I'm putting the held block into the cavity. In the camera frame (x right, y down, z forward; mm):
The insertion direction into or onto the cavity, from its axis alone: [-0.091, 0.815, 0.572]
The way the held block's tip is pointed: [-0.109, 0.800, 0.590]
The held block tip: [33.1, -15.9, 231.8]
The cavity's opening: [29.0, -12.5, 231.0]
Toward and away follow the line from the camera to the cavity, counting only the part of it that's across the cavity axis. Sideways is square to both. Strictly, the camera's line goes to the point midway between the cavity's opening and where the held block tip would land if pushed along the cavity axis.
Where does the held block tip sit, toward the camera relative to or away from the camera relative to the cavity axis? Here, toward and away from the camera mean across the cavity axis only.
away

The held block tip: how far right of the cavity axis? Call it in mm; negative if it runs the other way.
3.3

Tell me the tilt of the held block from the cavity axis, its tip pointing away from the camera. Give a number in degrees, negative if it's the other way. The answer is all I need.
1

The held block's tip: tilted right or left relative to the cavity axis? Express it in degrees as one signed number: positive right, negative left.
-1
